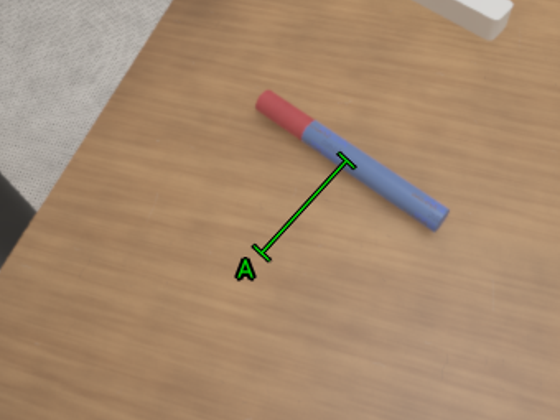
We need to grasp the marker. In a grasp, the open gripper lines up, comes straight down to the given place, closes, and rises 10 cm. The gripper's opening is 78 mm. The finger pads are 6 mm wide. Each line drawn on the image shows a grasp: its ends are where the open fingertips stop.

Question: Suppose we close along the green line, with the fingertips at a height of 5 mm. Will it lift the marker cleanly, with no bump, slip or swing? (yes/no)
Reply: no
